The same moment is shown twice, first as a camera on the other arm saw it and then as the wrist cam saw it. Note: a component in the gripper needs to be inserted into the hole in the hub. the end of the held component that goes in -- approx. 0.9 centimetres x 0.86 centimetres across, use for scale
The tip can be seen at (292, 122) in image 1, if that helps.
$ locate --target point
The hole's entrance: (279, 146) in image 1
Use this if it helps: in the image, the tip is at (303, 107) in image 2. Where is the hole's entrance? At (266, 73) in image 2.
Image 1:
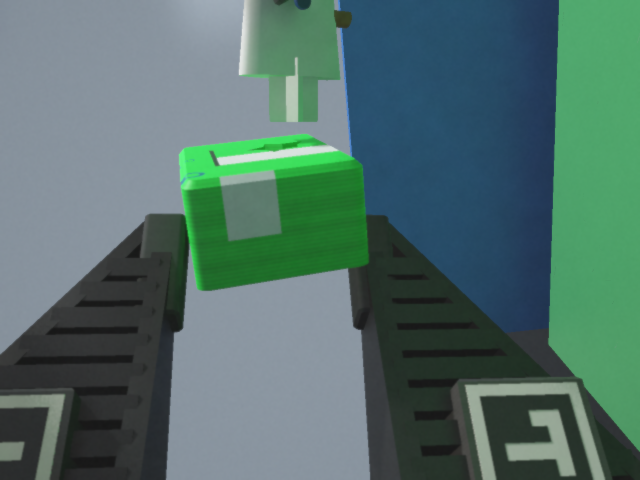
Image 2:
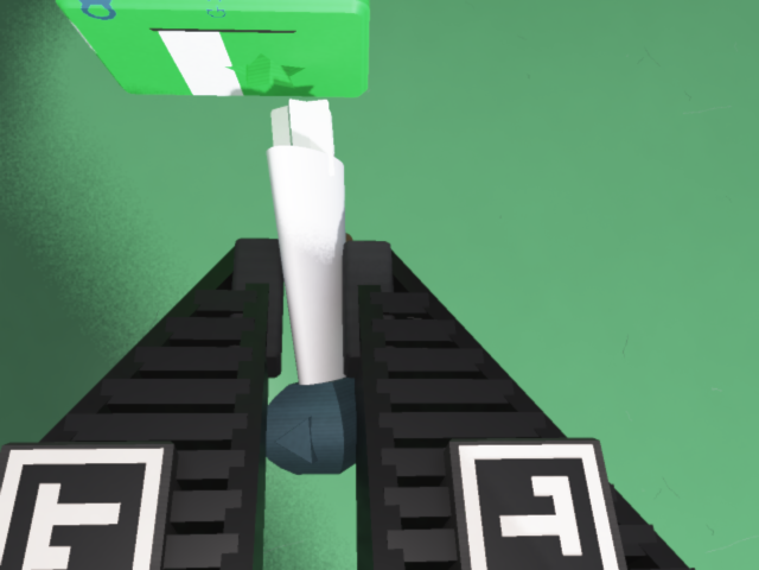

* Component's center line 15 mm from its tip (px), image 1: (291, 36)
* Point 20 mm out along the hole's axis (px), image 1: (266, 26)
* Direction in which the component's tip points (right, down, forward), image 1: [0.00, 0.98, 0.19]
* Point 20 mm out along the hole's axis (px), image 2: (262, 210)
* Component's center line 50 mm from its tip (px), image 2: (330, 451)
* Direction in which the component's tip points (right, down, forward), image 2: [-0.08, -1.00, 0.04]
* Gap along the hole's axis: 3.5 mm
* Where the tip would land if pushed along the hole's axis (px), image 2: (303, 84)
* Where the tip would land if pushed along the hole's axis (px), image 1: (294, 140)

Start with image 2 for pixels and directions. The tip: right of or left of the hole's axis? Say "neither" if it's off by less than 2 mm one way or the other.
Right

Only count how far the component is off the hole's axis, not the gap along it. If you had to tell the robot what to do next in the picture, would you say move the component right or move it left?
I'd say move it left.

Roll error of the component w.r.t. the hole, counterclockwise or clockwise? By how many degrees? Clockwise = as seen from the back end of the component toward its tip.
Counterclockwise, 20 degrees

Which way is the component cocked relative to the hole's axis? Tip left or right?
Left

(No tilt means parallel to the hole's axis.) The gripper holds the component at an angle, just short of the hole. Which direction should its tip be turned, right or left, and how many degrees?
Right, 6 degrees

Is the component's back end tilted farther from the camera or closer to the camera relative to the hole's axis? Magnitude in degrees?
Farther, 6 degrees

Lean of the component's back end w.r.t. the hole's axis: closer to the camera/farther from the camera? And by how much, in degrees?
Farther, 6 degrees

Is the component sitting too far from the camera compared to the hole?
Yes

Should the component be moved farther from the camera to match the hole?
No
